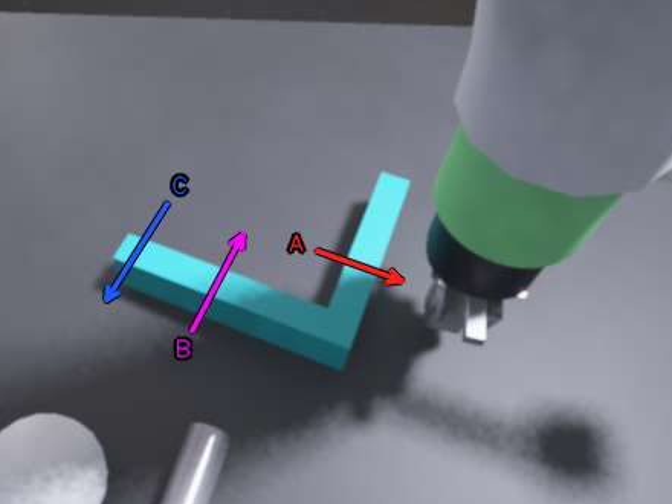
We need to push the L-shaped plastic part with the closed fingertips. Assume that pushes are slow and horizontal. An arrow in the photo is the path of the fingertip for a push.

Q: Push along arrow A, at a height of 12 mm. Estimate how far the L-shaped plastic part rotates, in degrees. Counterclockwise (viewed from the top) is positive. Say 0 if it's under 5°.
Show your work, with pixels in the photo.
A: The push goes from (317, 250) to (401, 280).
In the photo, it goes mostly right.
The center of mass is at (292, 280).
The push's line passes above the center of mass.
Pushing right, above the center of mass, turns it clockwise.
Answer: -12
